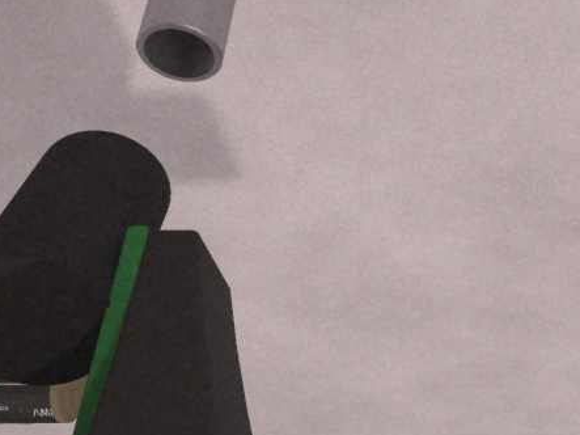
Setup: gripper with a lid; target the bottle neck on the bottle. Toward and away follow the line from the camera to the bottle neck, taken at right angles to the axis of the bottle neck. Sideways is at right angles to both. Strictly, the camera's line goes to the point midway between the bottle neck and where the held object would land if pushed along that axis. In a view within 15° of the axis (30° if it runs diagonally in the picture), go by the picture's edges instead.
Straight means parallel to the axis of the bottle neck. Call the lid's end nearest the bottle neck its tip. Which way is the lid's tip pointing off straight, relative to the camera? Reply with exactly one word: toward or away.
away
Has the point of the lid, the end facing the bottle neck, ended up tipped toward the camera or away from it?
Away from it
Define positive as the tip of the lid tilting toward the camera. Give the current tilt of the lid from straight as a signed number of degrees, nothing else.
-25
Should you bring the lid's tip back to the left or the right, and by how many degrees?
The left, 6°
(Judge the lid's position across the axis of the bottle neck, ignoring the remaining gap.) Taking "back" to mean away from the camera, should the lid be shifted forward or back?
forward
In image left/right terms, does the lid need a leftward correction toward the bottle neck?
No
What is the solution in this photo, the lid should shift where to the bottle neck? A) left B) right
B
